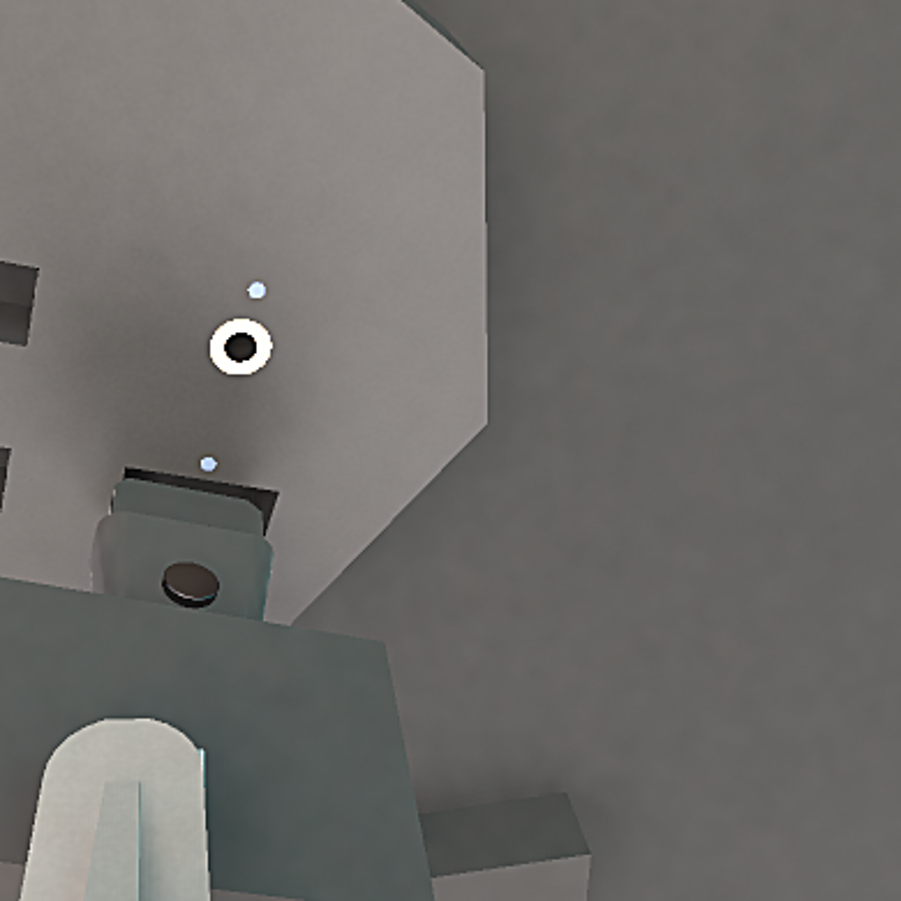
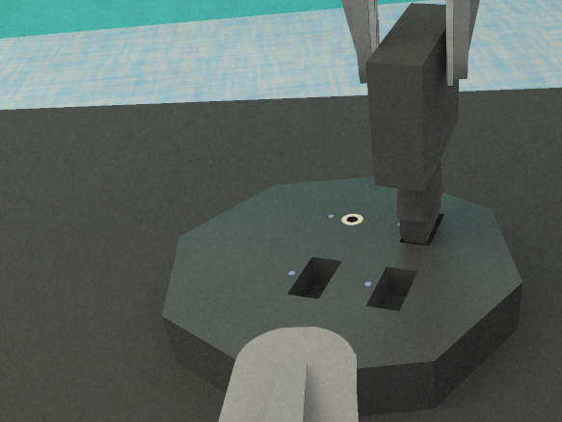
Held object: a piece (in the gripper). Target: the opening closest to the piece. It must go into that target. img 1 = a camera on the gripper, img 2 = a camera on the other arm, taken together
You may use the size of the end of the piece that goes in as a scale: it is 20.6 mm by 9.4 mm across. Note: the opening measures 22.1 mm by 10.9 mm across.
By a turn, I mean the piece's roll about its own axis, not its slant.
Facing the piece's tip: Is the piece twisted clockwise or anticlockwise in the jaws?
Anticlockwise

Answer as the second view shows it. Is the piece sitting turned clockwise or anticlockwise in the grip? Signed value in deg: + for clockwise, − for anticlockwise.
15
